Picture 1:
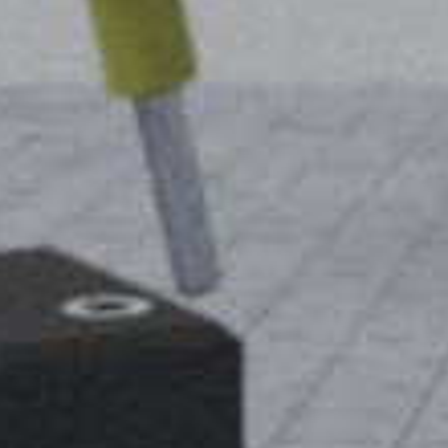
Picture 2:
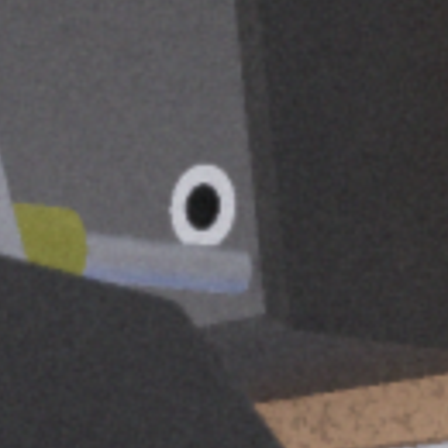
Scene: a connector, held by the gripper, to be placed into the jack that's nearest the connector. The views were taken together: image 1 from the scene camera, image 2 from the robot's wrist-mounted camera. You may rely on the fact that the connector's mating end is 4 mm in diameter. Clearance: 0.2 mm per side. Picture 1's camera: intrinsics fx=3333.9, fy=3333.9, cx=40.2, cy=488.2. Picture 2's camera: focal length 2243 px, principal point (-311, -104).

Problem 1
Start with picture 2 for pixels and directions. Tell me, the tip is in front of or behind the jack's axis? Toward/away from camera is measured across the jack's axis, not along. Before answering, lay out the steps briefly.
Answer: Picture 2: tip at (243, 271), jack at (202, 207)
Picture 1: tip at (200, 291), jack at (106, 307)
Let g be the gap along the axis, d the offset away from picture 2's camera, and s the offset downward in picture 2
s ≈ 5.0 mm
In picture 2 it looks -4.1 mm out along the axis: 0.69 g + 0.72 d - 0.01 s = -4.1
In picture 1 it looks 1.1 mm out along the axis: 0.98 g - 0.02 d - 0.19 s = 1.1
Solving: g = 1.9 mm, d = -7.5 mm
Final answer: in front
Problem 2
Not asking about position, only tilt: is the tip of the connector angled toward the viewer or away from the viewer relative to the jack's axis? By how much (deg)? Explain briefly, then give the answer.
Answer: If it were straight, the connector would be seen about 43° from end-on
It's seen about 54° from end-on
Its rear end leans 54 - 43 = 11° away from the viewer, so its tip points toward the viewer
Final answer: toward, 11°
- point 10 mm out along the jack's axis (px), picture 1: (103, 191)
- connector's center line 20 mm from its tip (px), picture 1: (148, 60)
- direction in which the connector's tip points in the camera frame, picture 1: [0.23, 0.93, 0.29]
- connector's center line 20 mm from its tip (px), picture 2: (41, 251)
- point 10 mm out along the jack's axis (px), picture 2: (122, 193)
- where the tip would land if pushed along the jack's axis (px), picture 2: (259, 274)
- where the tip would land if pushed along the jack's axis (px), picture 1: (200, 314)
